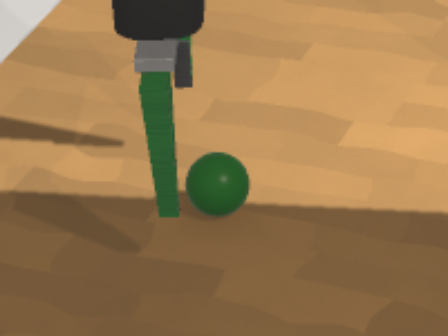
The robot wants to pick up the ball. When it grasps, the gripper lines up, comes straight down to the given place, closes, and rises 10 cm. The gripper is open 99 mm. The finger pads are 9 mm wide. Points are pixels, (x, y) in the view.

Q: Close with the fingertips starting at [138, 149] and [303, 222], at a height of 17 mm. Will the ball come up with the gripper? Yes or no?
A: Yes
